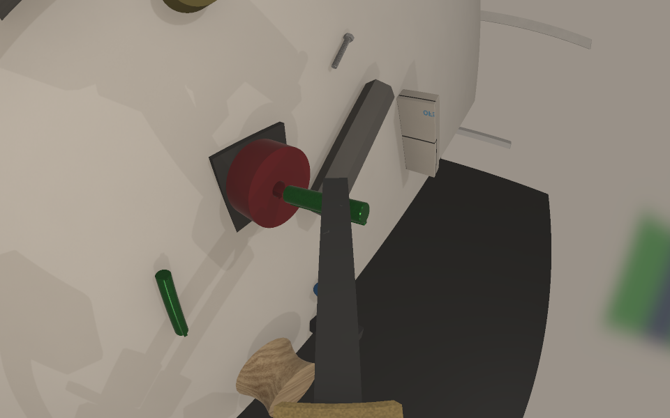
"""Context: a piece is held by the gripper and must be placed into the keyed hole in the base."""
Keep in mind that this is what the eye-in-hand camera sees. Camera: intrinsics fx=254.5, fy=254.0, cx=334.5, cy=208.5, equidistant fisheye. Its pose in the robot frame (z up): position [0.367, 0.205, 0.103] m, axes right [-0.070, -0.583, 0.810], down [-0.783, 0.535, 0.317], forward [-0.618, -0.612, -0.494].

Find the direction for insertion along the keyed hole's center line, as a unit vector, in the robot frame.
[0.07, 0.00, -1.00]
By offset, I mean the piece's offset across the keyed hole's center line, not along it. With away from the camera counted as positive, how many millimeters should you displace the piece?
1.2 mm
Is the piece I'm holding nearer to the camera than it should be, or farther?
It's nearer than it should be.
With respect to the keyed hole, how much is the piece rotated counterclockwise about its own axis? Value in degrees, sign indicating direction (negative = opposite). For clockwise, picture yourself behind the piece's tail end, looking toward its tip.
0
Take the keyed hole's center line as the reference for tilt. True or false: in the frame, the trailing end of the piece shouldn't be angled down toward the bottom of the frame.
False
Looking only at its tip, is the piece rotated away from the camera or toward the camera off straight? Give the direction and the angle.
Away from the camera, 5°
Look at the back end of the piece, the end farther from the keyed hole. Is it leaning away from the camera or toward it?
Toward it
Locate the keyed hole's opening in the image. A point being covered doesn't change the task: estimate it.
(278, 189)
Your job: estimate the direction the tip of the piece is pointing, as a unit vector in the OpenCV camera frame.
[-0.83, -0.22, 0.51]
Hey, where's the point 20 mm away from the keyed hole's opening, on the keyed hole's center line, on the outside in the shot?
(310, 204)
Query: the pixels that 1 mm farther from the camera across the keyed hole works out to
1.3
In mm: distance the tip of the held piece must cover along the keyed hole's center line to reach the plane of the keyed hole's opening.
7.5 mm
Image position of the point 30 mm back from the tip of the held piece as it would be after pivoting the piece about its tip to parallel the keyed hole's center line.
(343, 219)
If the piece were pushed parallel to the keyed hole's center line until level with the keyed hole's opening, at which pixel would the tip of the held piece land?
(277, 188)
